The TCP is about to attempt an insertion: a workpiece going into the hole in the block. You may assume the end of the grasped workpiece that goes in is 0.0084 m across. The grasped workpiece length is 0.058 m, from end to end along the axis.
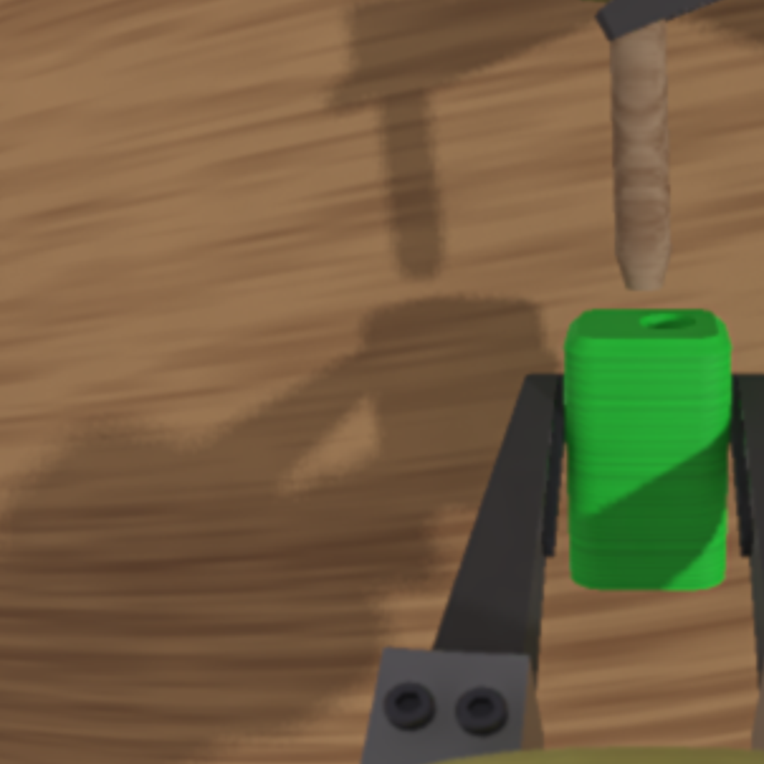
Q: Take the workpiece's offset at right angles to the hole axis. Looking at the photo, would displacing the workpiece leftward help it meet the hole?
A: No

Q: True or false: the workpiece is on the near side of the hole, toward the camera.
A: True
